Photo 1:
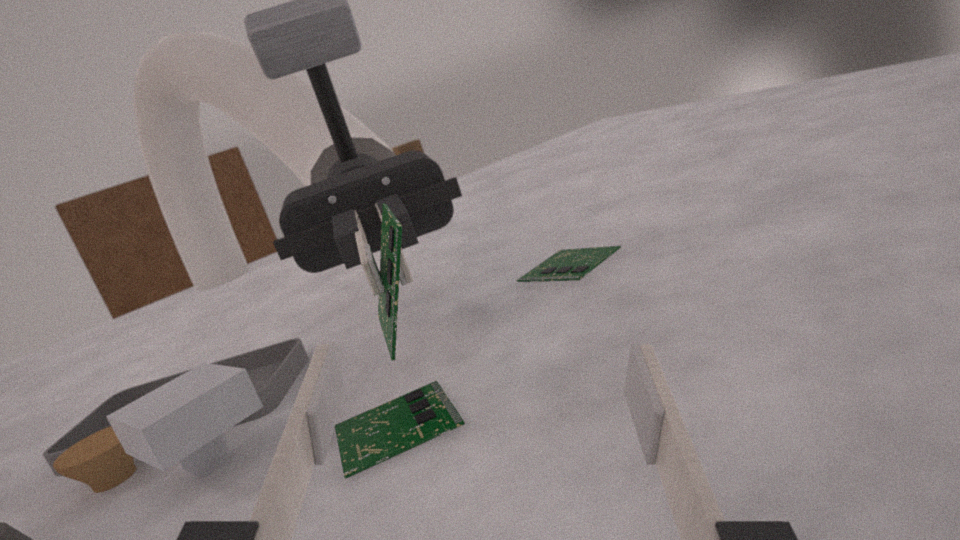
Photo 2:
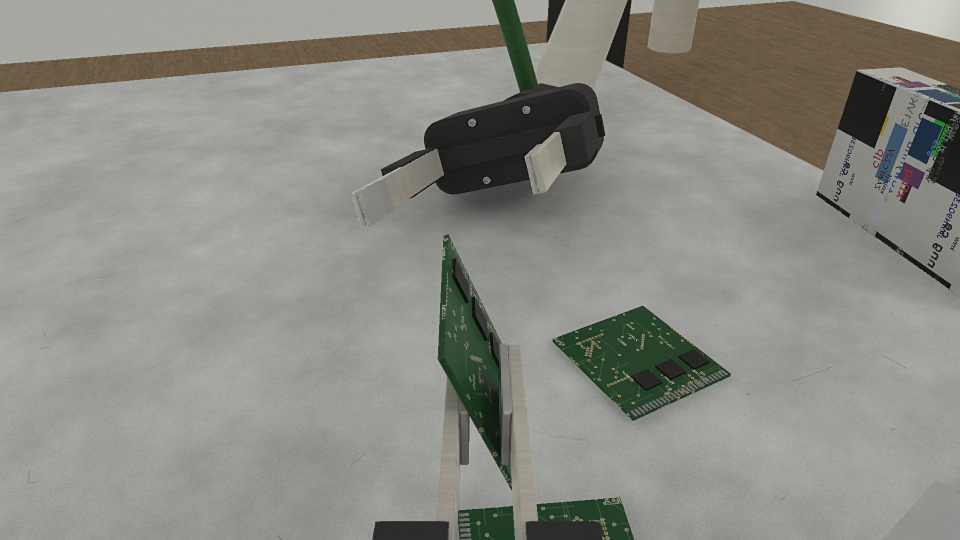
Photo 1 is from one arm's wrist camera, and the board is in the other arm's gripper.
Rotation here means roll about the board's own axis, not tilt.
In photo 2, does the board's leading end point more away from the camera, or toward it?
Away
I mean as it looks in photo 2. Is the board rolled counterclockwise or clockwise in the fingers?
Counterclockwise
